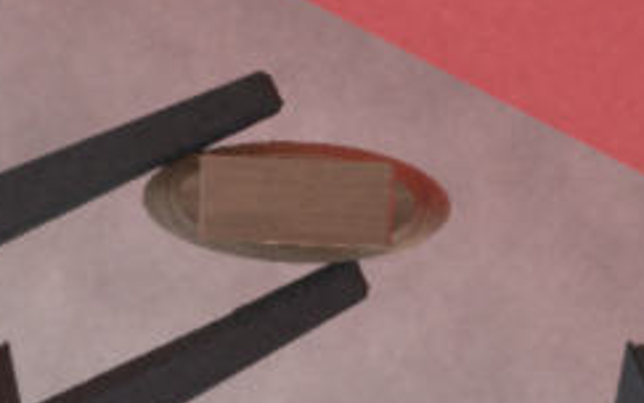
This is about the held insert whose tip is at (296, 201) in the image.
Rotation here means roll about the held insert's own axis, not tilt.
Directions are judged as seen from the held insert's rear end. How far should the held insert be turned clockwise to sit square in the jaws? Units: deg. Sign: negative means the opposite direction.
27.6
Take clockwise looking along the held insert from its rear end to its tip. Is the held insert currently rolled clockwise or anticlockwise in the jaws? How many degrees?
27.6 degrees anticlockwise
